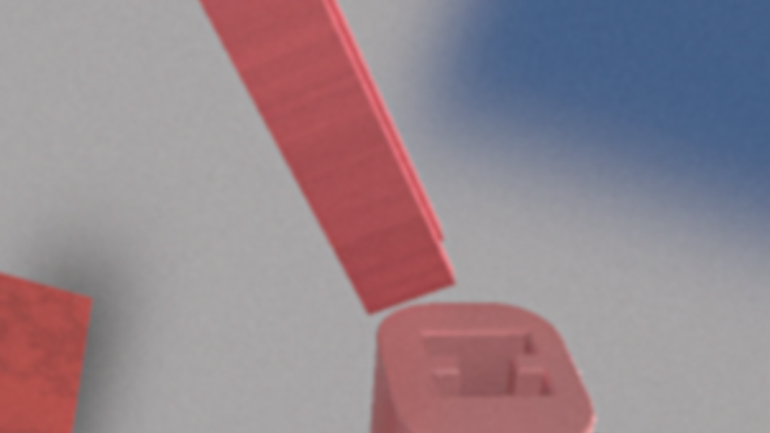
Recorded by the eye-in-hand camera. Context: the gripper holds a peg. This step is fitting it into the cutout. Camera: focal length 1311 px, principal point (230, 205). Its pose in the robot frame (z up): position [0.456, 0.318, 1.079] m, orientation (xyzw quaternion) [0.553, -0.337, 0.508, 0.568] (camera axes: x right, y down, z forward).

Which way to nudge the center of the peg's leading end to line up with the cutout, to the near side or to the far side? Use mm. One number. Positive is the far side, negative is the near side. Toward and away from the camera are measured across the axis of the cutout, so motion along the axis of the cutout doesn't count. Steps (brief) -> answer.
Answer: Leading end at (406, 272), cutout at (486, 361)
Gap along the axis ≈ 7.3 mm
Pushed straight in, it lands at (402, 323)
Its miss has a component of 28.3 px to the far side
Scale that way ≈ 4.66 px/mm
Offset = 28.3 / 4.66 = 6.1 mm
So: -6.1
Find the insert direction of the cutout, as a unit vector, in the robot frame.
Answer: [-0.75, -0.57, 0.32]
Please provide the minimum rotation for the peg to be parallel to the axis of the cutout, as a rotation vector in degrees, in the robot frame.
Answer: [13, -22, -10]
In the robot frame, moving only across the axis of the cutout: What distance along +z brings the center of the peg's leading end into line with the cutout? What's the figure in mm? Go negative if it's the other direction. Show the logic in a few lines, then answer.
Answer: Move right ≈ 10.3 mm, along [0.13, 0.35, 0.93]
Move to the far side ≈ -6.1 mm, along [0.64, -0.74, 0.19]
z: 10.3 × 0.93 + -6.1 × 0.19 = 8.4 mm
So: 8.4
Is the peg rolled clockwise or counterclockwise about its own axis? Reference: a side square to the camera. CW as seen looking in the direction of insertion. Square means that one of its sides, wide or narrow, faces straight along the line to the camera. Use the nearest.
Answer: clockwise
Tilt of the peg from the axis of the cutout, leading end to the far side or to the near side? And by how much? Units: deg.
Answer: far side, 16°
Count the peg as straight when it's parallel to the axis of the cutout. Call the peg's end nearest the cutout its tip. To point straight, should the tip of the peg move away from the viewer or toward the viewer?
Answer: toward
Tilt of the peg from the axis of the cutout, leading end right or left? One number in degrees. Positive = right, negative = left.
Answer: 22
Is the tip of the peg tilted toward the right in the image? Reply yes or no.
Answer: yes
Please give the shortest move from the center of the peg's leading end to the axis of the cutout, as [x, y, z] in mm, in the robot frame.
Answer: [-2.6, 8.1, 8.4]
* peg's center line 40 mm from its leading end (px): (274, 7)
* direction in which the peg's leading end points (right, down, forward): [0.41, 0.70, 0.58]
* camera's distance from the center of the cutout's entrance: 15.7 cm
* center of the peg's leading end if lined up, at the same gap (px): (492, 309)
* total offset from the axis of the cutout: 12.0 mm
